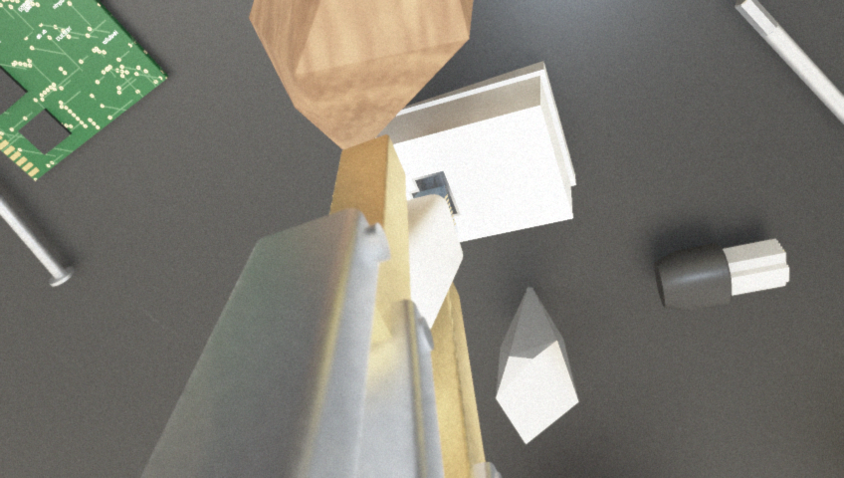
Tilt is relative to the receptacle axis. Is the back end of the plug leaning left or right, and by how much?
Left, 8°
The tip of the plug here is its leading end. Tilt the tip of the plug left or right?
Left
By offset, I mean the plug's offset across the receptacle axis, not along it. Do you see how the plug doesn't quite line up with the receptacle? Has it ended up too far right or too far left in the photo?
It's ended up too far right.
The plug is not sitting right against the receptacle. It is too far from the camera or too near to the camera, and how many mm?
Too near to the camera, by 1 mm.
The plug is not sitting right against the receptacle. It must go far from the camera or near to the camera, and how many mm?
Far from the camera, by 1 mm.
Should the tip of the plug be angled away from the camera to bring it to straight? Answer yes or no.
no
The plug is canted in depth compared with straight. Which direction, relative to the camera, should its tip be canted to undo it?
Toward the camera
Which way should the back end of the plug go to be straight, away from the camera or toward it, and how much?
Away from the camera, 14 degrees.
